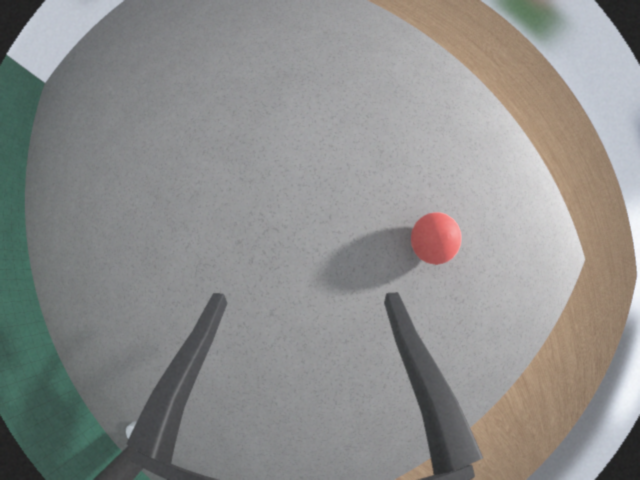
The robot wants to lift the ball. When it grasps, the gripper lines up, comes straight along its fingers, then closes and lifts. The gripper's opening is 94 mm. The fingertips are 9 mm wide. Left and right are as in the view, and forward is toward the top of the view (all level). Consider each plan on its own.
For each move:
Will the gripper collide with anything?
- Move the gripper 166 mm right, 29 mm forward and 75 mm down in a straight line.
Yes
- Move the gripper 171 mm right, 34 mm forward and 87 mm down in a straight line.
Yes
